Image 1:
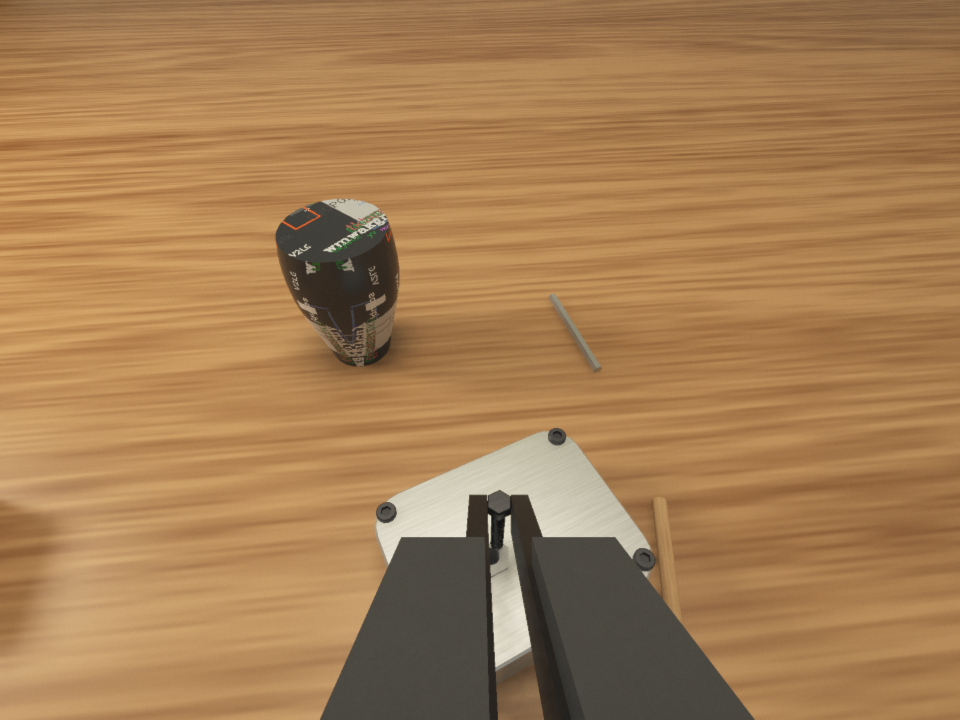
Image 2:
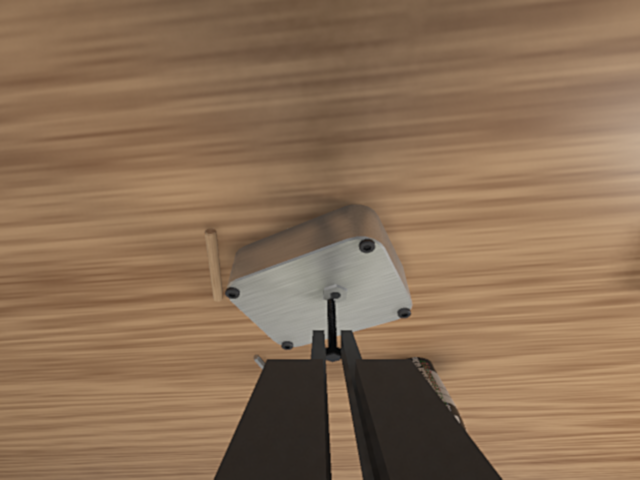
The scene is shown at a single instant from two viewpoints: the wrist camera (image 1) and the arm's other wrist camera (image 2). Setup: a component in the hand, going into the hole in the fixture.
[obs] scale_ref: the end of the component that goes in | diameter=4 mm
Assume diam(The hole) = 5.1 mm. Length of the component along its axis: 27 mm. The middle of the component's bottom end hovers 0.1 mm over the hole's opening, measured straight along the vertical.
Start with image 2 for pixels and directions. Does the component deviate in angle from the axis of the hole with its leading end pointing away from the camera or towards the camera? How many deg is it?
0°
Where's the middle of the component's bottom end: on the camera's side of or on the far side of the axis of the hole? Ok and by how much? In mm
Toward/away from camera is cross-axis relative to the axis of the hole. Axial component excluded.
Far side, 3.4 mm
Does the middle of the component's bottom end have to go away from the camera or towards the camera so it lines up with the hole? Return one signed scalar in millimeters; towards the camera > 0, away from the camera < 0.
+3.4
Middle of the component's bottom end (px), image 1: (496, 543)
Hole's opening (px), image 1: (491, 556)
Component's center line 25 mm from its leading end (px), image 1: (499, 506)
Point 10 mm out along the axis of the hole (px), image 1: (491, 542)
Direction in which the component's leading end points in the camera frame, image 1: [0.00, 0.67, 0.75]
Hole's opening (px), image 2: (335, 295)
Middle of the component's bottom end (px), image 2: (331, 300)
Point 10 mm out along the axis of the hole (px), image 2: (336, 314)
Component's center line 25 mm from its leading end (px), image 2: (332, 352)
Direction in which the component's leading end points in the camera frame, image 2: [0.00, -0.67, 0.75]
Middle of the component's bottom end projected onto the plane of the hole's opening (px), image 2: (331, 300)
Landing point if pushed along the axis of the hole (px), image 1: (496, 544)
